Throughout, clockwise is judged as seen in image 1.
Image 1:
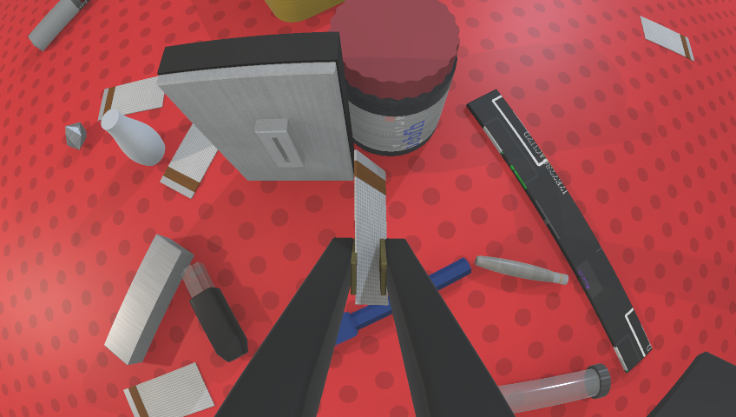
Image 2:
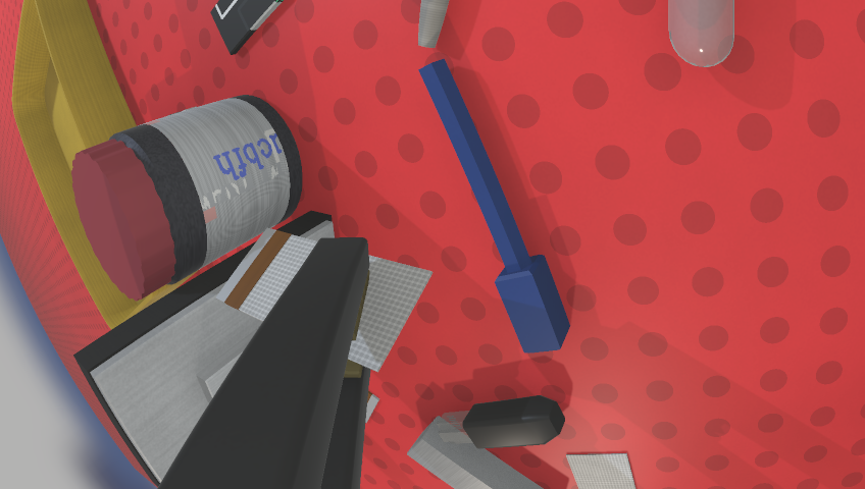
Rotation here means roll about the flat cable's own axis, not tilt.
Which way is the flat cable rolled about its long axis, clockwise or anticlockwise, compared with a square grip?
Anticlockwise
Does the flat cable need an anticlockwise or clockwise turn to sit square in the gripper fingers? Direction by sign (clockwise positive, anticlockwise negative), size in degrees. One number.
27
